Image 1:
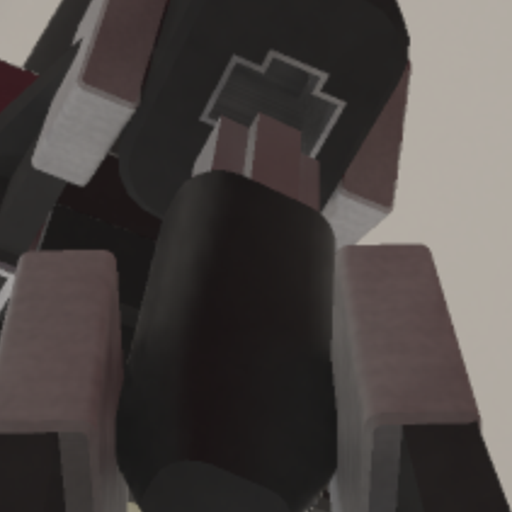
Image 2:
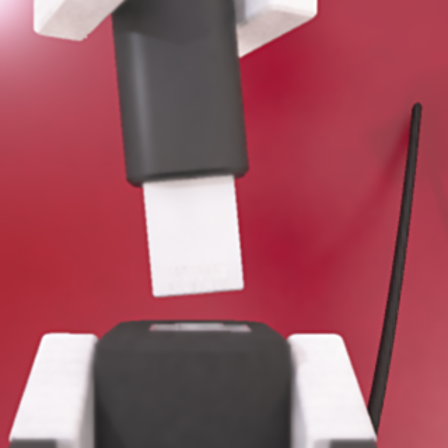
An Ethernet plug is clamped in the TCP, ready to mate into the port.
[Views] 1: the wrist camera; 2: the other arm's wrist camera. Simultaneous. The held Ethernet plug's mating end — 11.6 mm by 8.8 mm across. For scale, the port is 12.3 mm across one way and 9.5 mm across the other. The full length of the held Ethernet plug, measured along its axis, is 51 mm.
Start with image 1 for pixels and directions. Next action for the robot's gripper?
Tilt the Ethernet plug's rear end 5° right, pivoting on its leading end. Move the Ethernet plug 0.22 cm right and 0.32 cm towards the camera. Then slide it straight in.
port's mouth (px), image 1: (272, 111)
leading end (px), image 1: (256, 161)
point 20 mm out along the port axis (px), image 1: (283, 207)
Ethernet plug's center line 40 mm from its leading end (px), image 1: (228, 407)
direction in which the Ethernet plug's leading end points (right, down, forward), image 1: [0.07, -0.43, 0.90]
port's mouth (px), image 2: (199, 327)
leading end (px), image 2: (198, 292)
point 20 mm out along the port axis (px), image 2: (200, 184)
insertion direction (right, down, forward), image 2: [0.00, 1.00, -0.01]
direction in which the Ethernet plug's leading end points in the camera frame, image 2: [0.09, 1.00, 0.02]
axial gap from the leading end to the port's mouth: 0.51 cm
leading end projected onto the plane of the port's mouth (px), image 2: (198, 330)
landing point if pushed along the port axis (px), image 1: (255, 138)
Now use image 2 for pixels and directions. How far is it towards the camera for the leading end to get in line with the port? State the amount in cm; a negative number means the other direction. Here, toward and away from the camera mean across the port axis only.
-0.39
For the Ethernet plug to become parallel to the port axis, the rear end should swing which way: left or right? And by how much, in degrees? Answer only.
right, 5°
